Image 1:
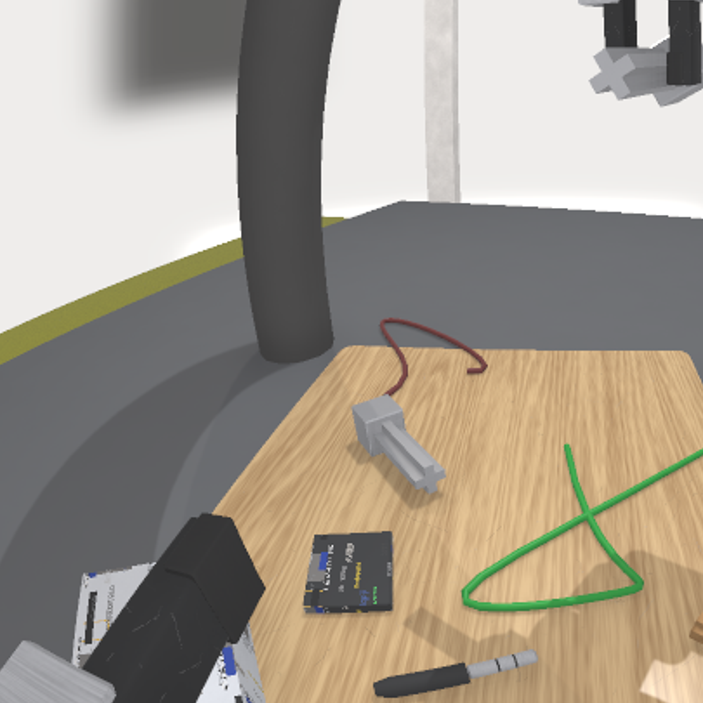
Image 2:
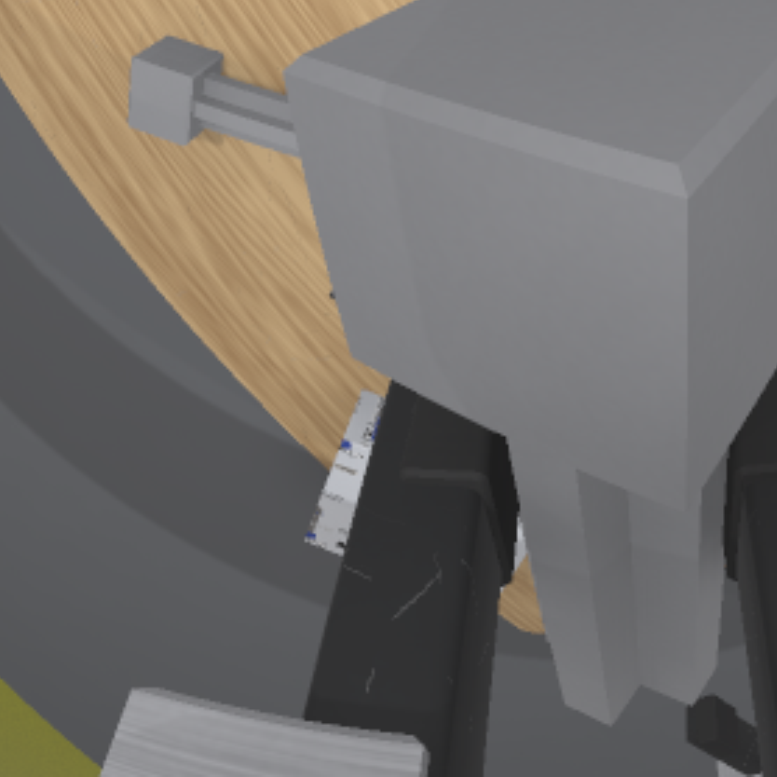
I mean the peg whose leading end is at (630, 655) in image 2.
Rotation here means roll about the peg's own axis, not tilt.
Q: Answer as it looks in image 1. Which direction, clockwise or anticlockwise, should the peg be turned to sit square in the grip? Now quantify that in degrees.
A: 30° clockwise
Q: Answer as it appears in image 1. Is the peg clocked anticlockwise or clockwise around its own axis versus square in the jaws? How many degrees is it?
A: 30° anticlockwise
